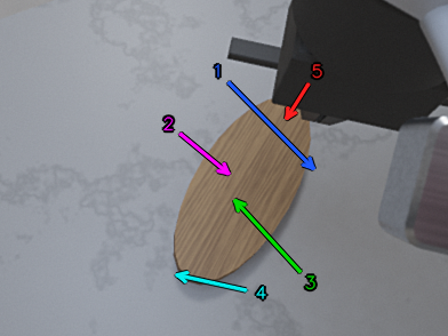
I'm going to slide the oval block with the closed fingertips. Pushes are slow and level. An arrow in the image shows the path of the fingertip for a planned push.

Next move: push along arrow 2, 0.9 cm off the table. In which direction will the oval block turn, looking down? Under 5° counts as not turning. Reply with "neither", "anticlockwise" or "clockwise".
neither
